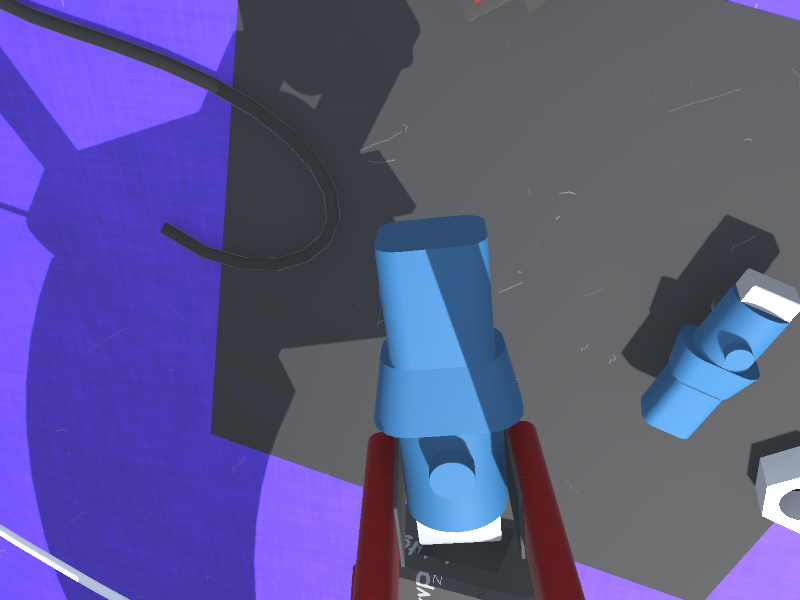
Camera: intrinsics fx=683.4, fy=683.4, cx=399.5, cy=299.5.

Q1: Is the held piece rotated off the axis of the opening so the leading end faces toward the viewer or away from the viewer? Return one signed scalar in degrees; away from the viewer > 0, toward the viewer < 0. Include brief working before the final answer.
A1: If it were straight, the held piece would be seen about 49° from end-on
It's seen about 48° from end-on
Its back end leans 49 - 48 = 1° toward the viewer, so its leading end points away from the viewer
So: 1
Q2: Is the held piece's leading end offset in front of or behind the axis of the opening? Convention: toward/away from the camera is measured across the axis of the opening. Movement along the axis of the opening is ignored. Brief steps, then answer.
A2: Leading end at [459, 524], opening at [464, 540]
Gap along the axis ≈ 7.1 mm
Pushed straight in, it lands at [463, 548]
Its miss has a component of 7.6 px toward the viewer
Scale that way ≈ 3.05 px/mm
Offset = 7.6 / 3.05 = 2.5 mm
So: in front
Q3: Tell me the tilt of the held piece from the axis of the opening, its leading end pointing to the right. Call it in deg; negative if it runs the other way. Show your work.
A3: Leading end at [459, 524]
50 mm back along its center line: [440, 332]
If it were straight, that would be at [435, 330]
The difference has a component of 5.3 px to the right
At about 4.95 px/mm, that's 5.3 / 4.95 = 1.1 mm
Its back end leans asin(1.1 / 50) = 1° that way, so its leading end points to the left
So: -1
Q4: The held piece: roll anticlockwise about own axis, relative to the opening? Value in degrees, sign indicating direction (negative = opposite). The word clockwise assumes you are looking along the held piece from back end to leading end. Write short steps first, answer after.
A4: Across its leading end, its midline runs from [422, 526] to [497, 522]
Matched to the opening, that would run from [425, 516] to [495, 533]
So it's rolled about 23° anticlockwise
So: 23
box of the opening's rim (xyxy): [412, 512, 516, 573]
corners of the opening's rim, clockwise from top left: [436, 512], [516, 529], [496, 573], [412, 552]
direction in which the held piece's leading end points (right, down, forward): [0.11, 0.91, 0.40]
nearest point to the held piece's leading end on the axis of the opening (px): [461, 517]
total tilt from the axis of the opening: 2 degrees
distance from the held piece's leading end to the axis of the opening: 2.6 mm
